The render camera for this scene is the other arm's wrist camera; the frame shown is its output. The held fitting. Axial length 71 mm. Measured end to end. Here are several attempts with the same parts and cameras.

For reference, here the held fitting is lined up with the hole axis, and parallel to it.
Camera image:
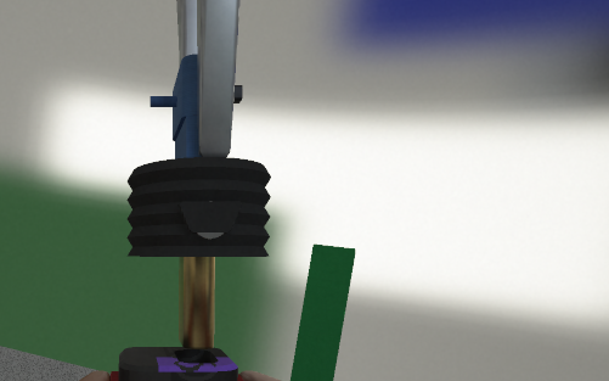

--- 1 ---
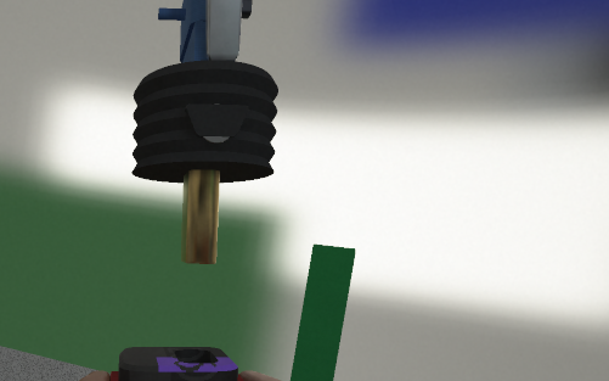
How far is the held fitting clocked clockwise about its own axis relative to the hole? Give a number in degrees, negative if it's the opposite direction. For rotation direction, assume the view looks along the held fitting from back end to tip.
0.0

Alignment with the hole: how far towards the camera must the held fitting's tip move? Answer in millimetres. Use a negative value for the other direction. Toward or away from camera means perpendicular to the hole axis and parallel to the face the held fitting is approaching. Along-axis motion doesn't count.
2.2

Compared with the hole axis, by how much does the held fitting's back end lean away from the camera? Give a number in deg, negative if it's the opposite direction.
-1.3

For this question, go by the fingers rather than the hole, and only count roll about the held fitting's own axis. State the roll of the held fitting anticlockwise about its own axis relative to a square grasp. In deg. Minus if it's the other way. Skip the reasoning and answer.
0.0

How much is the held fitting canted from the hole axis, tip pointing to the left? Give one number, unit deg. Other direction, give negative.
1.4
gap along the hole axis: 25.4 mm

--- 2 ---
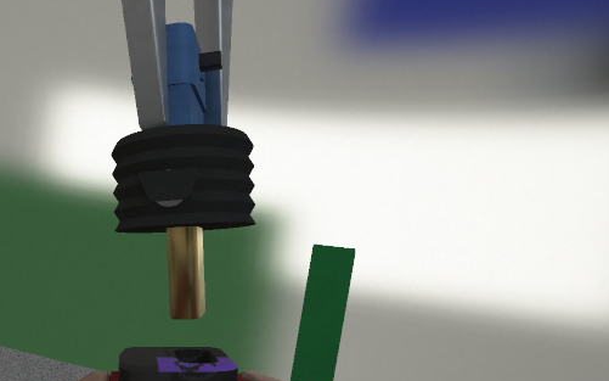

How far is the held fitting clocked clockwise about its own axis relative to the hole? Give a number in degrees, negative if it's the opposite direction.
15.2

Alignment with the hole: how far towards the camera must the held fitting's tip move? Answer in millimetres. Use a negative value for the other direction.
0.9

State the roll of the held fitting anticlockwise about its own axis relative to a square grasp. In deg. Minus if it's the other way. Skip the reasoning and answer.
20.0

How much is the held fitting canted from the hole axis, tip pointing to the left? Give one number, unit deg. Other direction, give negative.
-2.8
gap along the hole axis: 11.0 mm

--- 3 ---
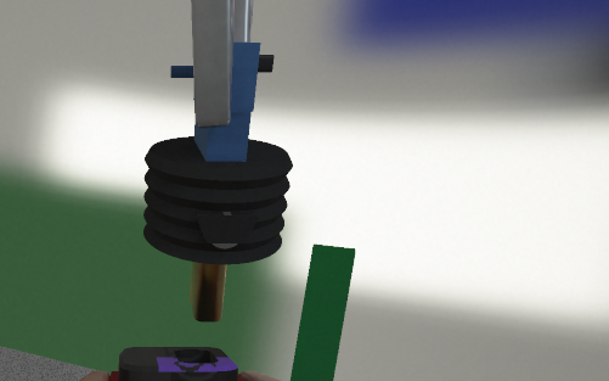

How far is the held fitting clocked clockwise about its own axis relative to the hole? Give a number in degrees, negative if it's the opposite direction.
1.2

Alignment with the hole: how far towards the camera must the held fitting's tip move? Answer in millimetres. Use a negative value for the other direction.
13.2

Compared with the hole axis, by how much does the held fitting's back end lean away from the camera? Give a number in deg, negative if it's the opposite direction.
-21.9

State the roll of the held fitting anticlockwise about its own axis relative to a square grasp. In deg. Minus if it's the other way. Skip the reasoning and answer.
16.9

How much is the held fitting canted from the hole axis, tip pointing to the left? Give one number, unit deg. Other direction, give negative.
3.1
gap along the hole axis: 11.6 mm

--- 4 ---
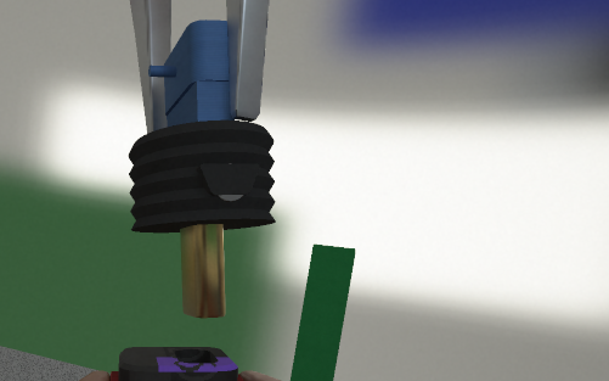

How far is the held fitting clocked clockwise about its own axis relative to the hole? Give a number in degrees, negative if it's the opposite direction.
-9.7

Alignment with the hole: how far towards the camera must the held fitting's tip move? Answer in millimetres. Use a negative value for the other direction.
0.3

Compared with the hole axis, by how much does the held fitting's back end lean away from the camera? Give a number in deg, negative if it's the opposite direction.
0.8

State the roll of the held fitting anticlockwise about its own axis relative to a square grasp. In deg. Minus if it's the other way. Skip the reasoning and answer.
-17.1

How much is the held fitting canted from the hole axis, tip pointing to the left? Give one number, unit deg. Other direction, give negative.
-2.4
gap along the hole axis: 11.3 mm

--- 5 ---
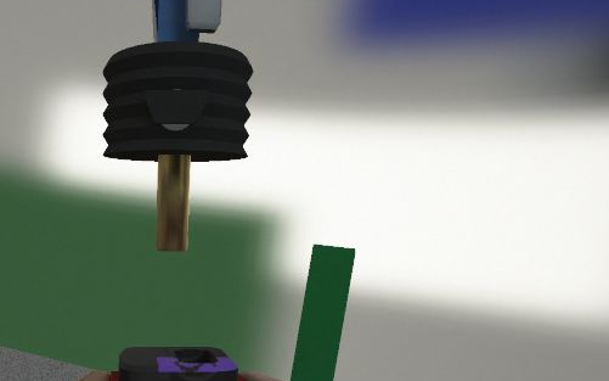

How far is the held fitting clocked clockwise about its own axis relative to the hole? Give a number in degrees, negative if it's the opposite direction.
5.0

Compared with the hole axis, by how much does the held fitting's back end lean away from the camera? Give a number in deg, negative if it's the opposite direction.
-6.8

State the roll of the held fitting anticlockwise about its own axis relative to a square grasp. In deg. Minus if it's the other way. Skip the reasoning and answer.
-11.2

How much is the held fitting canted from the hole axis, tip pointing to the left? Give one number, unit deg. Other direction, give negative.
1.6
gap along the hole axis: 29.3 mm

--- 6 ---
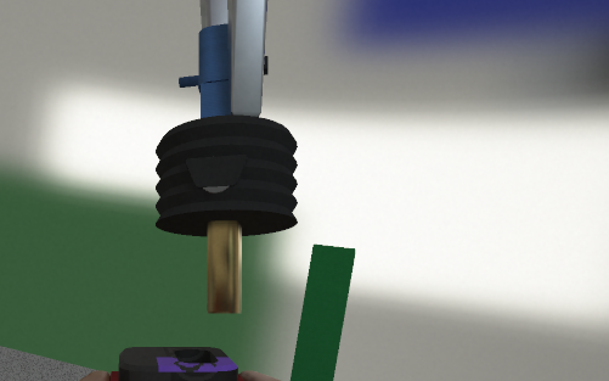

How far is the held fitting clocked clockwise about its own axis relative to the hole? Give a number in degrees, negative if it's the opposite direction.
16.4

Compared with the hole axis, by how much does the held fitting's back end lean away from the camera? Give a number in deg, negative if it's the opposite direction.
6.0

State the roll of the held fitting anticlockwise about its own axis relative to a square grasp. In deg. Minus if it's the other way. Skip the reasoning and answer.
-16.4

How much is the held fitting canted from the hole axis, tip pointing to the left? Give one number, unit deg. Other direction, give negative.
-0.6
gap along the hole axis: 11.8 mm

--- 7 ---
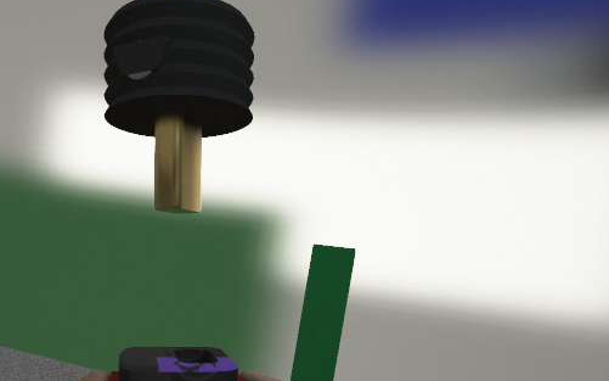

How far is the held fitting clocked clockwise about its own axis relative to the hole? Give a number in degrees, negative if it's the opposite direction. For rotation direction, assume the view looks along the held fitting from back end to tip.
29.4

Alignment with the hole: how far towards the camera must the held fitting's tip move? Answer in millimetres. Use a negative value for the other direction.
-0.8

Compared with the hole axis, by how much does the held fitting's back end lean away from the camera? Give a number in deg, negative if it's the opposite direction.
0.0

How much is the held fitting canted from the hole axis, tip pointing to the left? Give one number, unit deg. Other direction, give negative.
0.0
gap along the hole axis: 39.1 mm
